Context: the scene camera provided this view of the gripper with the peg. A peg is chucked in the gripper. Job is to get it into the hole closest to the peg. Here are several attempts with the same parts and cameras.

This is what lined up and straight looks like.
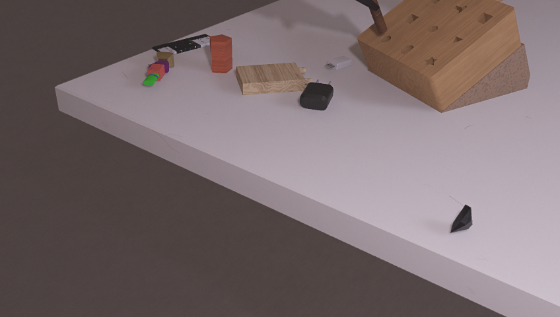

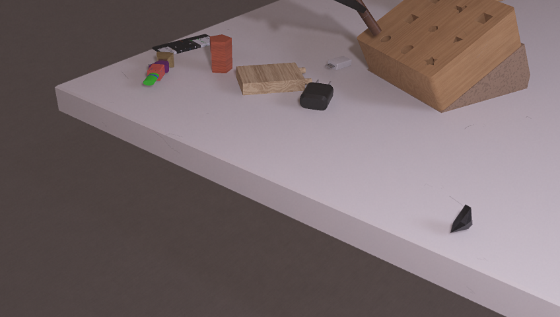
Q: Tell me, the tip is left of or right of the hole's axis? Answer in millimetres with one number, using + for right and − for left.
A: -6

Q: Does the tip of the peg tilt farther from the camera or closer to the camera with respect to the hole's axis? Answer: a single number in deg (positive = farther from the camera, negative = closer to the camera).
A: -16

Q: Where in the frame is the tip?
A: [377, 32]

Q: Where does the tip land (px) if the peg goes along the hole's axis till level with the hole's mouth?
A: [380, 40]

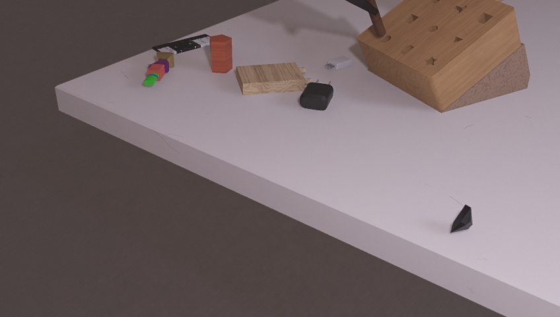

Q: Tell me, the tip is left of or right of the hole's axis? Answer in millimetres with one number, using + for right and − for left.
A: -2

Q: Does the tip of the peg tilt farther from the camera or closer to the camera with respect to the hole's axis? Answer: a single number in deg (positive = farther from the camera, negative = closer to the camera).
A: 3

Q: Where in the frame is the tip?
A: [381, 33]

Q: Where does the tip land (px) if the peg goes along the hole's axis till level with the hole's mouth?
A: [383, 39]

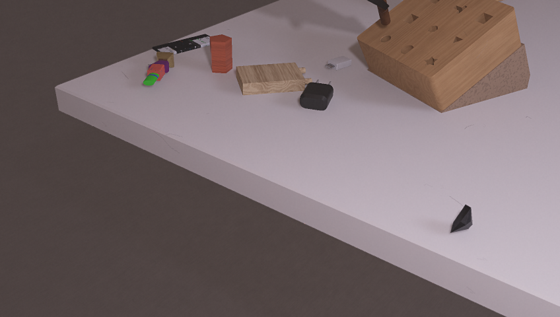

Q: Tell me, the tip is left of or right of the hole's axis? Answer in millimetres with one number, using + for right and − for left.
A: 6

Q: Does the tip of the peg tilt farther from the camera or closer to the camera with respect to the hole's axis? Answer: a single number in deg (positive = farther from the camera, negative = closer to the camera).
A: 20

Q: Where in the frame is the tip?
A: [385, 21]

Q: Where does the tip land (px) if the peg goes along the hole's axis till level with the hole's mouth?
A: [389, 31]
